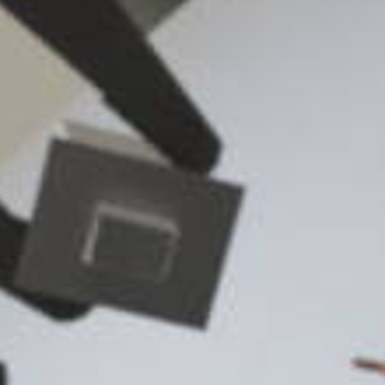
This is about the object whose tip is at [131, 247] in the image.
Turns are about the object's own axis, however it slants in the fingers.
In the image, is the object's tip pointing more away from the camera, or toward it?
Toward
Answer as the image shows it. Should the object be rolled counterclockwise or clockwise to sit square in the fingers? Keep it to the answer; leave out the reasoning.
Clockwise
